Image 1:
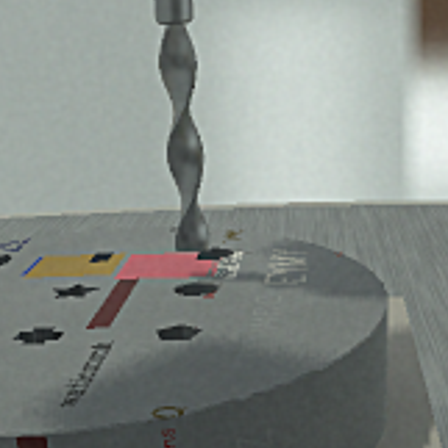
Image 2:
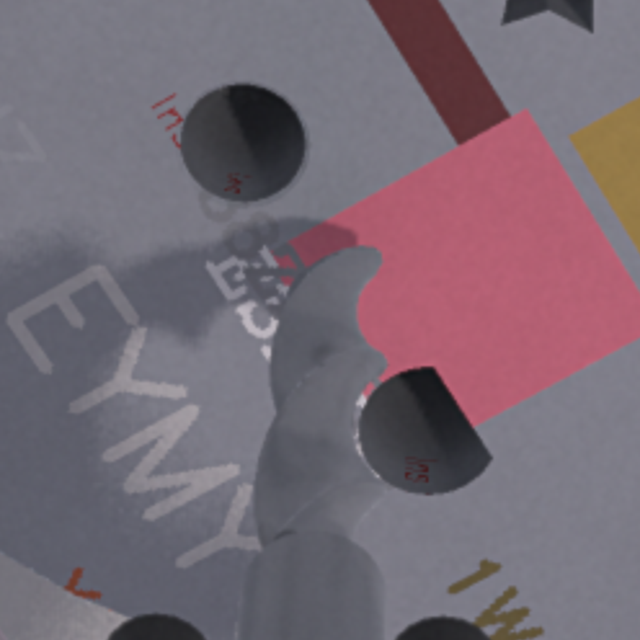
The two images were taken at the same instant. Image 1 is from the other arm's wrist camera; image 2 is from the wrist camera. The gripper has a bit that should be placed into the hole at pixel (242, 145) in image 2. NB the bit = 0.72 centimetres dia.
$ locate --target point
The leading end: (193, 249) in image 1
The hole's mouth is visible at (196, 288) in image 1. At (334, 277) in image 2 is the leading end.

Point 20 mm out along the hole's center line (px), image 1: (190, 184)
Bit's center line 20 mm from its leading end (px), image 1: (184, 150)
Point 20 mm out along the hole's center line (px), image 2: (223, 260)
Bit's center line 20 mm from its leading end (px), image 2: (326, 396)
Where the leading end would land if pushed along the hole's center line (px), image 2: (336, 248)
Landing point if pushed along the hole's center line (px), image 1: (195, 274)
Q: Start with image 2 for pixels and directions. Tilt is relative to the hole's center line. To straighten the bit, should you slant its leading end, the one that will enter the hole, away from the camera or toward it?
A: toward
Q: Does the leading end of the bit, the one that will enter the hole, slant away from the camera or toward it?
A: away
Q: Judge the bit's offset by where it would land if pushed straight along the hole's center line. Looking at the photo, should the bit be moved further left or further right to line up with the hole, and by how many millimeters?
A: Further left, 7 mm
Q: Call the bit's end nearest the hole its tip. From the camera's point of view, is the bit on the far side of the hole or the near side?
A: The far side
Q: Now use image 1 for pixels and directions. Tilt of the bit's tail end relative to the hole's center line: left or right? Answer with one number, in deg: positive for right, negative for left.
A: -2
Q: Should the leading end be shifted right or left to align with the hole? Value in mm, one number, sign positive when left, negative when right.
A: 0
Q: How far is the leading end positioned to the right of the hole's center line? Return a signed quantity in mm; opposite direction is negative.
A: 0
